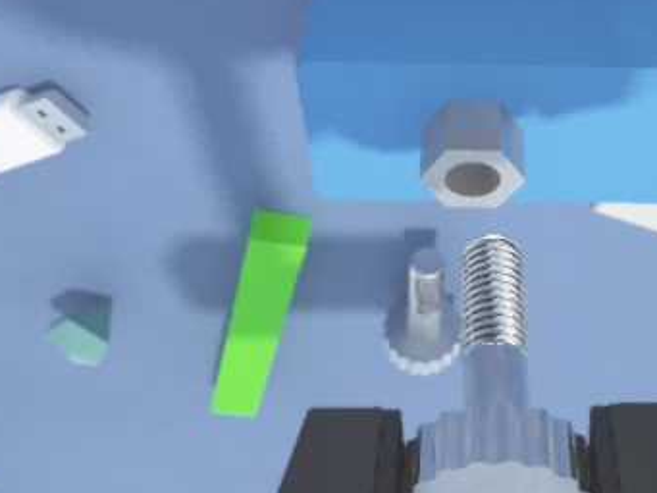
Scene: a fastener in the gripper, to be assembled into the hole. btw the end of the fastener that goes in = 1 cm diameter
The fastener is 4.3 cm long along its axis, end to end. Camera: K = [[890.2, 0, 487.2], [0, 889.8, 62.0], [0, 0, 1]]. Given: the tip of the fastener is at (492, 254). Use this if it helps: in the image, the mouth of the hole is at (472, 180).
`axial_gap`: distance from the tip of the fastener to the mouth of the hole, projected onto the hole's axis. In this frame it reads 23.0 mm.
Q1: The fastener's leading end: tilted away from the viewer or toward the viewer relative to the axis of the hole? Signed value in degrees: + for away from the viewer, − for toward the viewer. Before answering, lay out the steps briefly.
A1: Leading end at (492, 254)
30 mm back along its center line: (495, 420)
If it were straight, that would be at (495, 442)
The difference has a component of 17.4 px toward the viewer
At about 3.04 px/mm, that's 17.4 / 3.04 = 5.7 mm
Its back end leans asin(5.7 / 30) = 11° that way, so its leading end points away from the viewer
Final answer: 11
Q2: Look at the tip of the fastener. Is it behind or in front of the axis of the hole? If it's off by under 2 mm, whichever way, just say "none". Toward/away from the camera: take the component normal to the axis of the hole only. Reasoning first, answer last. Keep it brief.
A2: Leading end at (492, 254), hole at (472, 180)
Gap along the axis ≈ 23.0 mm
Pushed straight in, it lands at (491, 144)
Its miss has a component of 35.7 px toward the viewer
Scale that way ≈ 3.41 px/mm
Offset = 35.7 / 3.41 = 10.5 mm
Final answer: In front
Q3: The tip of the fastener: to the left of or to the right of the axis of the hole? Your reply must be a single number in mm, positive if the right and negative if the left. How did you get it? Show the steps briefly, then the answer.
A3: Leading end at (492, 254), hole at (472, 180)
Gap along the axis ≈ 23.0 mm
Pushed straight in, it lands at (491, 144)
Its miss has a component of 18.8 px to the right
Scale that way ≈ 5.44 px/mm
Offset = 18.8 / 5.44 = 3.5 mm
Final answer: 3.5
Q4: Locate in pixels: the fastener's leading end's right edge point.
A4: (522, 254)
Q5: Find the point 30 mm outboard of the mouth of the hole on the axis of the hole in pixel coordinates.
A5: (472, 326)
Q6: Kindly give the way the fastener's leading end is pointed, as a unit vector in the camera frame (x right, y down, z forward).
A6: [-0.01, -0.56, 0.83]
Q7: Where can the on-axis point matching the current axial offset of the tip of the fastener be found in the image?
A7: (472, 288)
